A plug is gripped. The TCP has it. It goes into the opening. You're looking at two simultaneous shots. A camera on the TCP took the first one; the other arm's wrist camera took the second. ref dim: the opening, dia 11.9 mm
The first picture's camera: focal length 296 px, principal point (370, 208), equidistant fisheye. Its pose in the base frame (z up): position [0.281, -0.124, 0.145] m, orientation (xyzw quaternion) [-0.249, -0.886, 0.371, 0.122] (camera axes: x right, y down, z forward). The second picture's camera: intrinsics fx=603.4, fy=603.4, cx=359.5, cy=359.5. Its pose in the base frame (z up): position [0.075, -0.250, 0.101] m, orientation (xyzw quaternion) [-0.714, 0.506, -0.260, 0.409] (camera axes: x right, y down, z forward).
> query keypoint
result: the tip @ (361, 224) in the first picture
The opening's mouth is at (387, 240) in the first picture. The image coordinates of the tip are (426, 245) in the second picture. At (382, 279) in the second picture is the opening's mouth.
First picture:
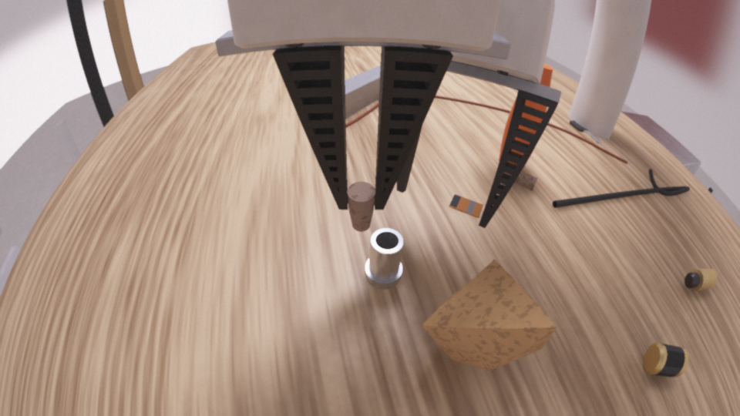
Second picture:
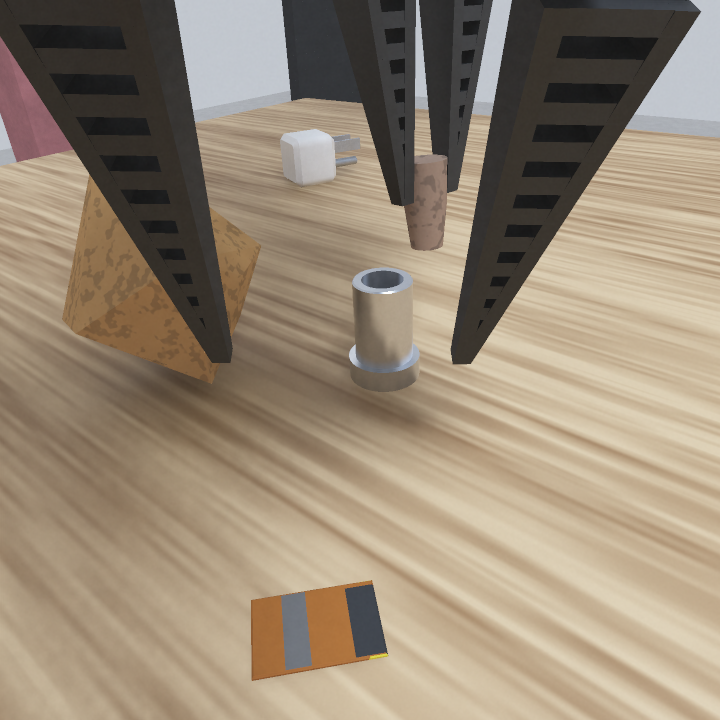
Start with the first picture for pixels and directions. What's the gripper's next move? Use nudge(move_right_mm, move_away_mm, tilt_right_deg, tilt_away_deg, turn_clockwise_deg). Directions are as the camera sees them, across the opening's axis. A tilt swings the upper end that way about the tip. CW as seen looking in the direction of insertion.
nudge(13.3, -2.9, 0, 5, 0)
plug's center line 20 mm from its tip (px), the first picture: (361, 196)
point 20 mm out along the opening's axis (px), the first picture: (390, 212)
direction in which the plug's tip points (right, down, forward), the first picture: [-0.03, 0.66, 0.75]
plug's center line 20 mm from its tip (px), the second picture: (424, 171)
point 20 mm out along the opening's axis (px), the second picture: (380, 208)
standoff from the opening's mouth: 7 mm
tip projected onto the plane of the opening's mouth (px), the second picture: (426, 270)
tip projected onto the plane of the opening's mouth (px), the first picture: (361, 234)
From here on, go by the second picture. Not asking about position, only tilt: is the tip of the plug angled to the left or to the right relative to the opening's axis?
right
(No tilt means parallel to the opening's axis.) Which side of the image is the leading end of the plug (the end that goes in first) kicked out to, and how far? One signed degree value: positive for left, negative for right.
-3°
